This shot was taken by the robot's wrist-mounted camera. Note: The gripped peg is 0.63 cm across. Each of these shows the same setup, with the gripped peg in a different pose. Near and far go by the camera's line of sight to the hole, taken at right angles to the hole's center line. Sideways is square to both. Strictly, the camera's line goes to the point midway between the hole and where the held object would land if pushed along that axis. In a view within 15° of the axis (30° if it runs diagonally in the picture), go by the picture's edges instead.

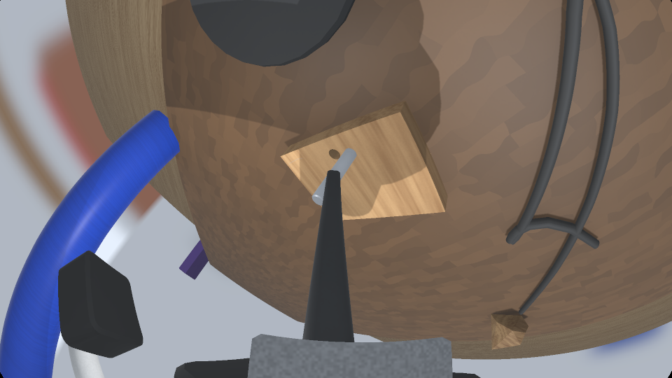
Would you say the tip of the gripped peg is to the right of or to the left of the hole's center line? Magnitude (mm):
Right, 6.5 mm
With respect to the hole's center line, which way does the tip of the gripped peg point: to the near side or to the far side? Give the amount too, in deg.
Near side, 2°
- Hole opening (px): (334, 154)
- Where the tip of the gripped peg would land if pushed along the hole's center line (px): (351, 151)
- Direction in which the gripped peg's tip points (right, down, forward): [0.45, -0.68, 0.57]

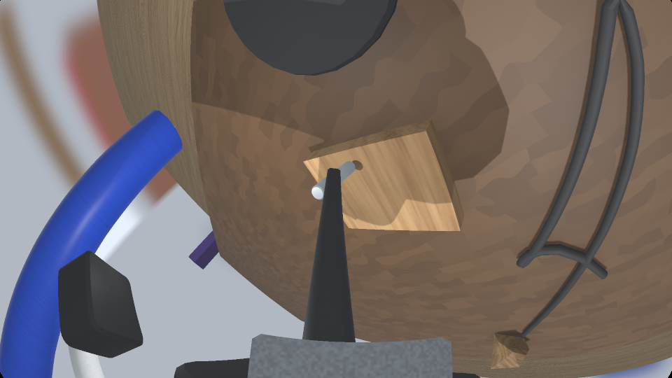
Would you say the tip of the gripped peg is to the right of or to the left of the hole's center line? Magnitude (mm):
Left, 2.5 mm
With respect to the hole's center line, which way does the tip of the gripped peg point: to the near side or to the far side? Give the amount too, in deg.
Far side, 19°
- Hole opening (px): (357, 165)
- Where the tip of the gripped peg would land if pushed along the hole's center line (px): (354, 161)
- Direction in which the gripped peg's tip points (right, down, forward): [0.45, -0.39, 0.80]

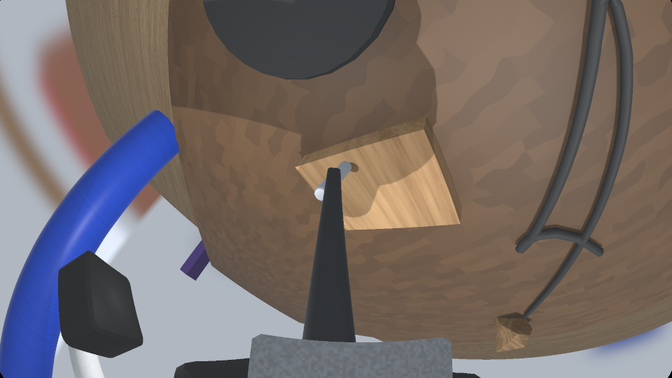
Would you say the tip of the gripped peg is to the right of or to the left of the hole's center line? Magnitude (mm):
Left, 3.3 mm
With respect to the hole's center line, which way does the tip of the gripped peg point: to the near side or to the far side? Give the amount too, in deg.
Far side, 21°
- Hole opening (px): (352, 167)
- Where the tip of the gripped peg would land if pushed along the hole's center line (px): (346, 165)
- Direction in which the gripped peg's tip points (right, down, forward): [0.35, -0.42, 0.84]

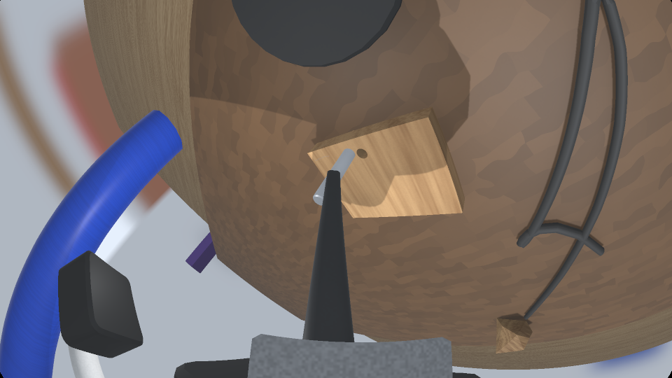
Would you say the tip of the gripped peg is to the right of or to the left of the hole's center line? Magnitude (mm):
Left, 5.3 mm
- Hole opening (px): (361, 153)
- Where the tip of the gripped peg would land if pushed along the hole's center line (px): (359, 140)
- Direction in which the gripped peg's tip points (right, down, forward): [0.42, -0.68, 0.60]

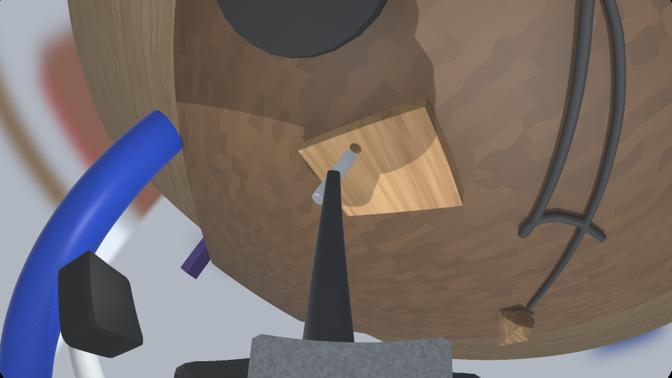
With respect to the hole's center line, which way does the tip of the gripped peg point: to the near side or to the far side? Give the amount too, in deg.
Far side, 2°
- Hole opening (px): (355, 148)
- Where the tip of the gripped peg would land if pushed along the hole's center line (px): (356, 146)
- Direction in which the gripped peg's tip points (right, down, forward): [0.45, -0.64, 0.62]
